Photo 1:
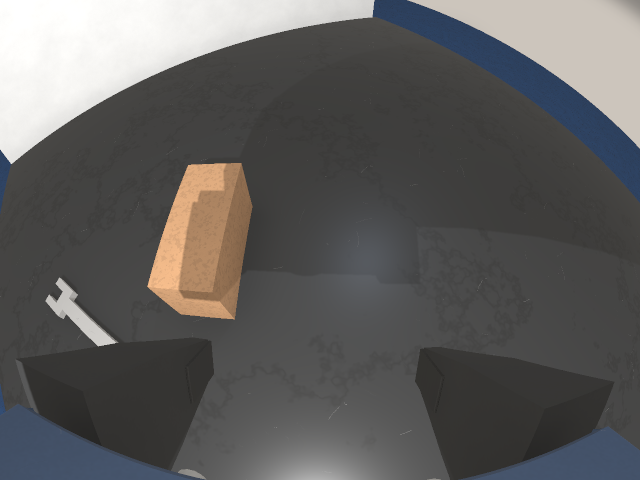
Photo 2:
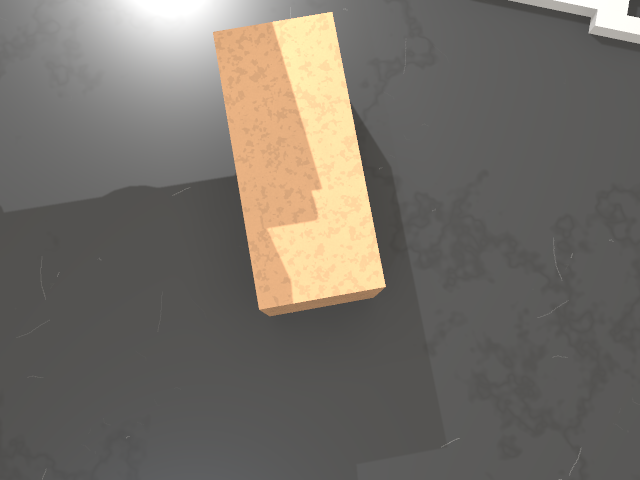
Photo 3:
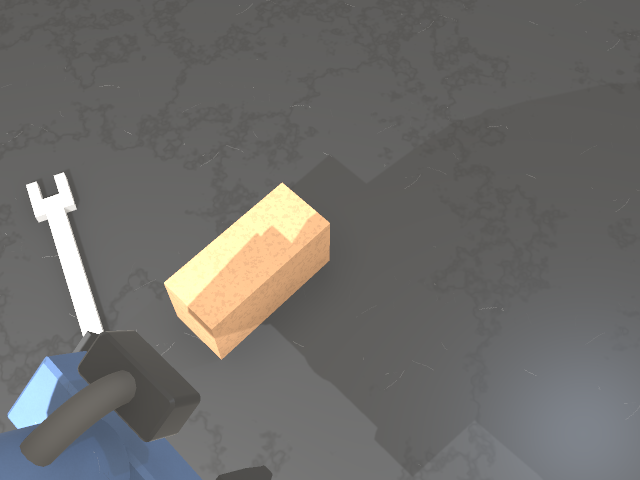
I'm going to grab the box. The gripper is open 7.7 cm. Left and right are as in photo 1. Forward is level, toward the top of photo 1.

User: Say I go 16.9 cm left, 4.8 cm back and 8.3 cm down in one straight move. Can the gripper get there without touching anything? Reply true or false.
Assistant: true
